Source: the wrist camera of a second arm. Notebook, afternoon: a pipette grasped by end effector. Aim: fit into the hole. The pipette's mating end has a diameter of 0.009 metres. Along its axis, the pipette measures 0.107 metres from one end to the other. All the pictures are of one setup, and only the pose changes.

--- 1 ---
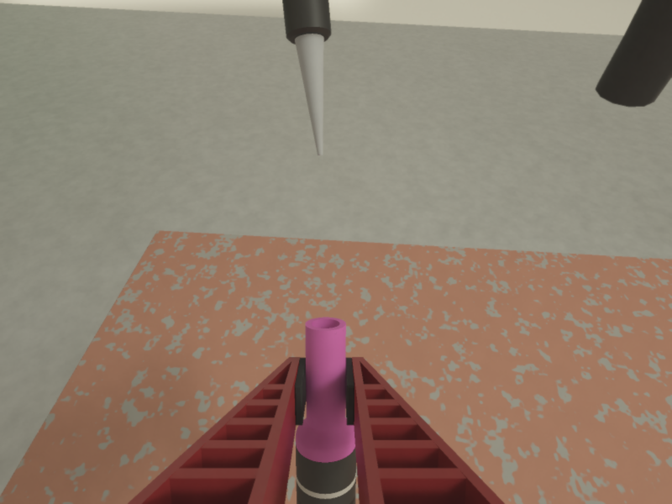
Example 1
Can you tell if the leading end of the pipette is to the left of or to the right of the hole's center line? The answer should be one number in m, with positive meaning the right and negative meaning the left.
-0.002
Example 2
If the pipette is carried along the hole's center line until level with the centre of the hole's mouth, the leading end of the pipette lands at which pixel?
(321, 320)

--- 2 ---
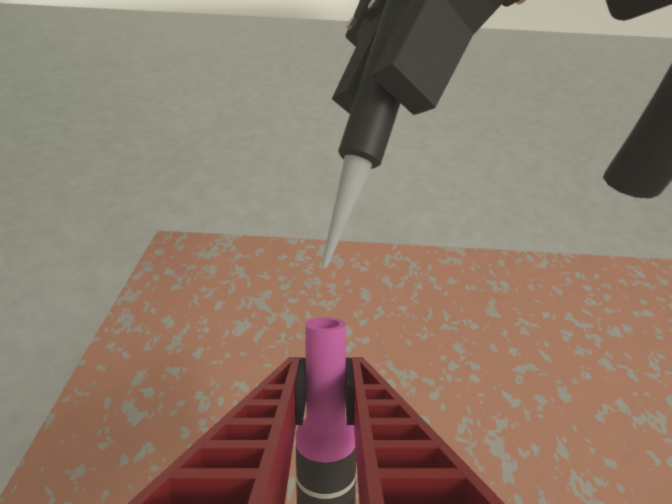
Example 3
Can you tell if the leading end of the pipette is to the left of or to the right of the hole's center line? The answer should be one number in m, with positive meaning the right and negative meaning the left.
0.000
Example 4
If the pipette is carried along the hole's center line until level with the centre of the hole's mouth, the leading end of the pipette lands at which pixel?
(324, 334)

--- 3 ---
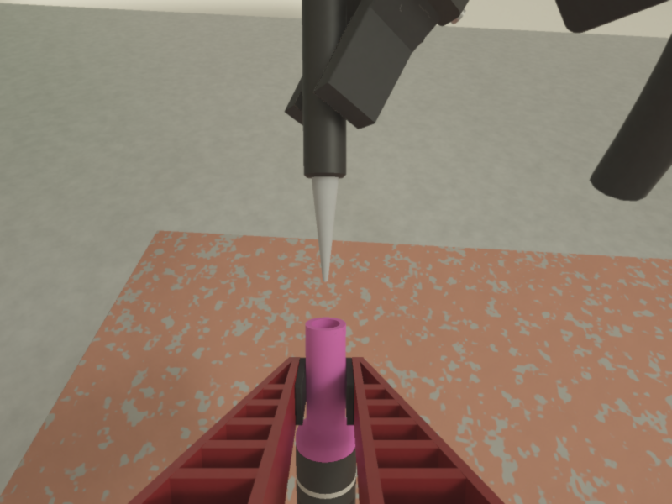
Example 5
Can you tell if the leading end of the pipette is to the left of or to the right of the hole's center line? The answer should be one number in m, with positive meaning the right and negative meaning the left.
0.000
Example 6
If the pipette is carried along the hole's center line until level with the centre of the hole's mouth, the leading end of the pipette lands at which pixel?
(325, 323)

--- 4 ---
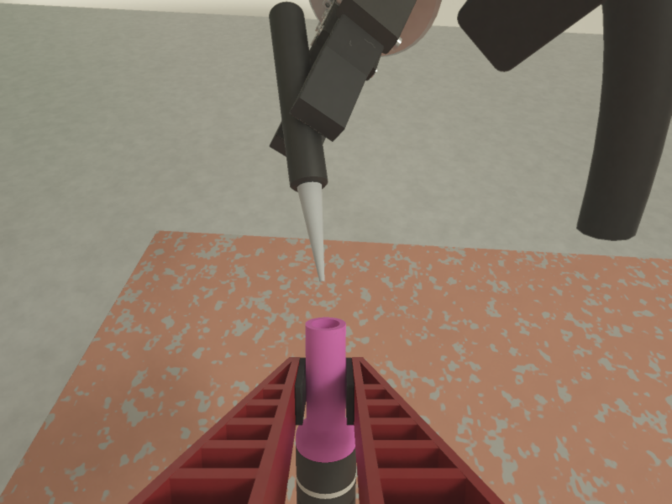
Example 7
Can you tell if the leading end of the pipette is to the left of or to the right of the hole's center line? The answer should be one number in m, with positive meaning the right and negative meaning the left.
-0.001
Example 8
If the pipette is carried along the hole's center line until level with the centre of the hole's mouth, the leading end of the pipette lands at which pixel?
(322, 322)

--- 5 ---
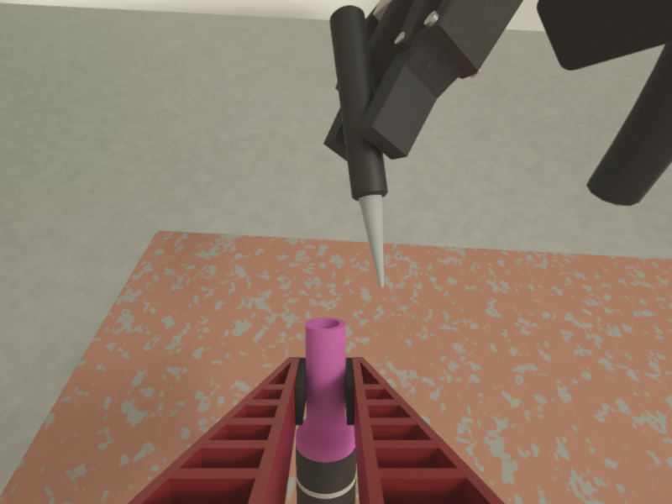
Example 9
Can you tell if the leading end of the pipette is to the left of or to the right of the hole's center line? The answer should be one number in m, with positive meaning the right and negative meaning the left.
0.020
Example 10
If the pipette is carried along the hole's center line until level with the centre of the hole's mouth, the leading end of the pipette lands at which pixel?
(381, 312)

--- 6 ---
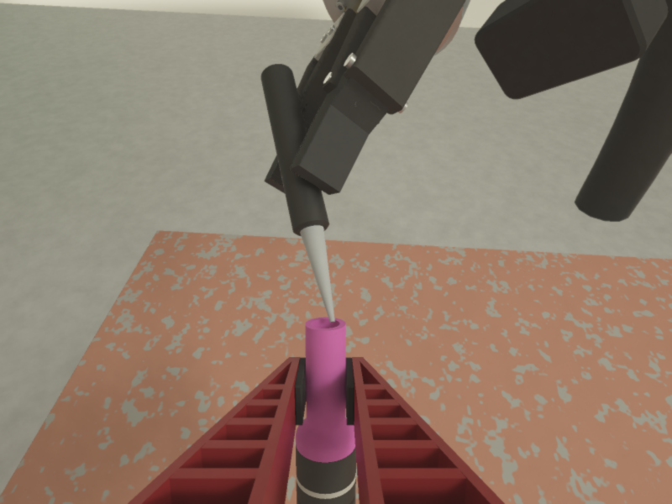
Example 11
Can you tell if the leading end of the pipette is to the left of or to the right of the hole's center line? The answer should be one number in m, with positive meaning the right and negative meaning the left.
0.002
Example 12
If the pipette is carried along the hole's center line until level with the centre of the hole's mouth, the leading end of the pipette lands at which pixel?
(332, 323)

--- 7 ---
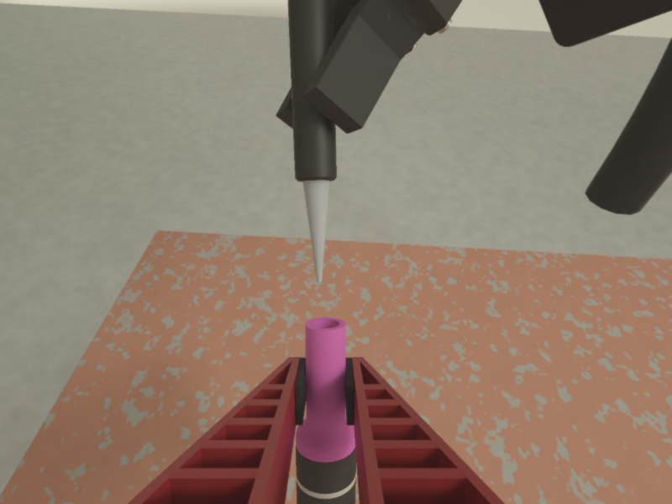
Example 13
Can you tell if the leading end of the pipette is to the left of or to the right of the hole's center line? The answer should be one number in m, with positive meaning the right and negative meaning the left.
-0.002
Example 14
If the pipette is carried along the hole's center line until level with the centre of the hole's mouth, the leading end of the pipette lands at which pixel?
(319, 320)

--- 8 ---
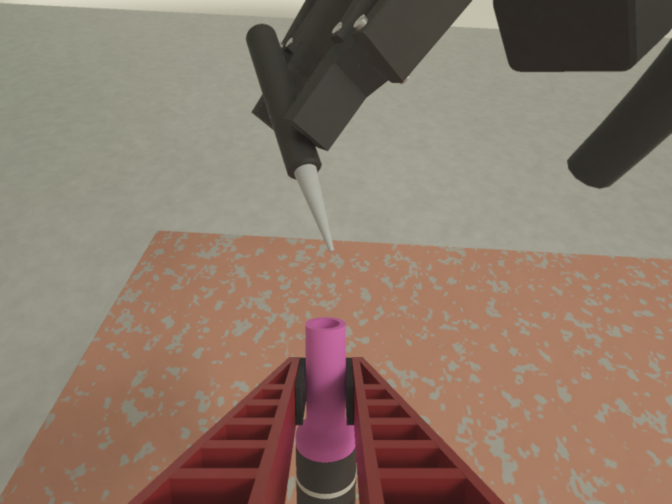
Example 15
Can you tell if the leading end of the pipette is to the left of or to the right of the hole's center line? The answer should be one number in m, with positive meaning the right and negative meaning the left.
0.002
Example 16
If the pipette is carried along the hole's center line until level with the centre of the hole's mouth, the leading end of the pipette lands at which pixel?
(331, 316)
